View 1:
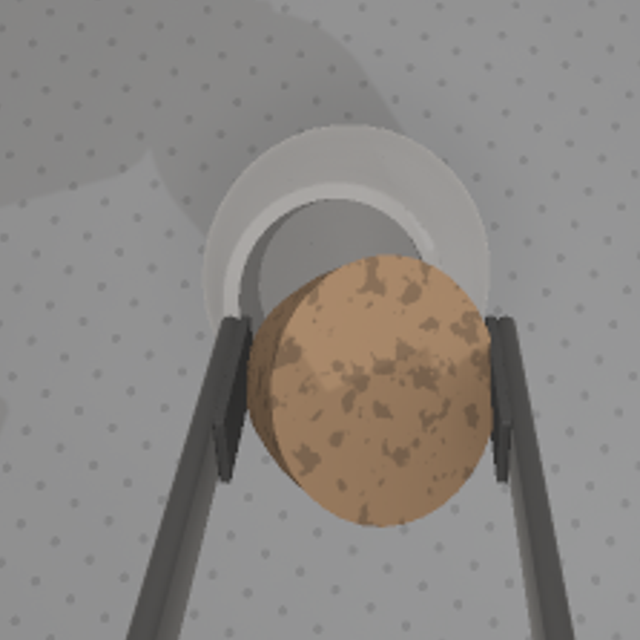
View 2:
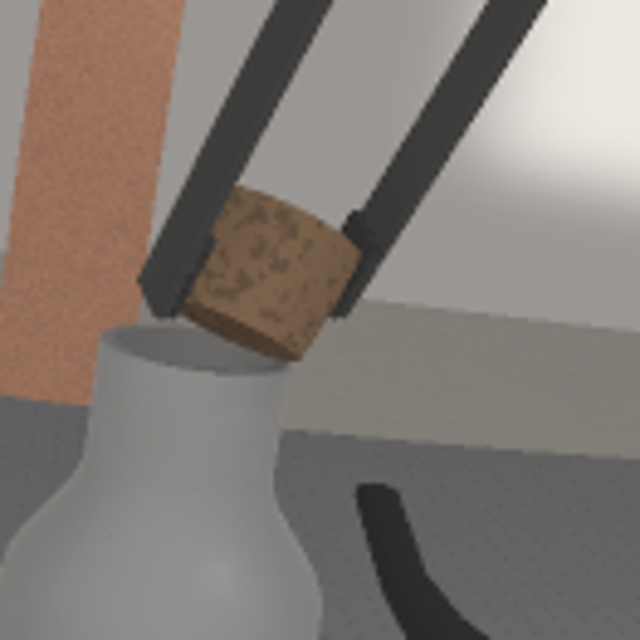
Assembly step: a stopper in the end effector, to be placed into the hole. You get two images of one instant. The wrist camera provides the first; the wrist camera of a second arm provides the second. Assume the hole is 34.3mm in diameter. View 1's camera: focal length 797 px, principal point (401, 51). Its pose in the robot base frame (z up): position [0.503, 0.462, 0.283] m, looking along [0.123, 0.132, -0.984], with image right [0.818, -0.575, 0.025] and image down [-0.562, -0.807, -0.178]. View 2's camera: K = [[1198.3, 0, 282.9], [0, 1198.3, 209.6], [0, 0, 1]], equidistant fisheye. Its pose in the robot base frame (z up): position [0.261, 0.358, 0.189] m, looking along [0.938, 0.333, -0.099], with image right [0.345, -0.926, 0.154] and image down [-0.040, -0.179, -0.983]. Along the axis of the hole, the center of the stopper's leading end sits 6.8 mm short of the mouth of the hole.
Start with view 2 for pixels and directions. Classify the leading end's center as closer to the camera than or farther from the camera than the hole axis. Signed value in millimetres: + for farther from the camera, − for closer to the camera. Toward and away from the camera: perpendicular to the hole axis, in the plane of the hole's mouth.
-10.0
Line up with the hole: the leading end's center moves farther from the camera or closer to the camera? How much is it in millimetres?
10.0 mm farther
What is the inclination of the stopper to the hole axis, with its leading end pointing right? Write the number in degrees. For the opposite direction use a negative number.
-16
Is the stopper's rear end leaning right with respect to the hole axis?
yes
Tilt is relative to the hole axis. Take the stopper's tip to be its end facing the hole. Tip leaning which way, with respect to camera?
Toward the camera.
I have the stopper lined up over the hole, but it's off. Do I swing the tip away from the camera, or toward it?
Away from the camera.
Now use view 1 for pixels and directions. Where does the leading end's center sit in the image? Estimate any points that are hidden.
(331, 374)
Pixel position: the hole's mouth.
(334, 295)
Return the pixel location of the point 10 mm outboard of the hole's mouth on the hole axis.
(330, 303)
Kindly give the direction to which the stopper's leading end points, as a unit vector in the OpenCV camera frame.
[-0.44, 0.29, 0.85]
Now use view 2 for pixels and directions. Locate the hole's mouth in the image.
(196, 347)
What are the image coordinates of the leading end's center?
(231, 330)
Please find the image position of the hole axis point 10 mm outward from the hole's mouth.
(202, 300)
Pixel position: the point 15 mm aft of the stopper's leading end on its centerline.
(261, 263)
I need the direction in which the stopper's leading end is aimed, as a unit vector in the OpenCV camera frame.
[-0.40, 0.88, -0.26]
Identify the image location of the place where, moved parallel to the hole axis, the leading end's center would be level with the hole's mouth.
(226, 363)
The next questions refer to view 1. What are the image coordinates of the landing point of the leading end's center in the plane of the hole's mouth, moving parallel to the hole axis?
(333, 366)
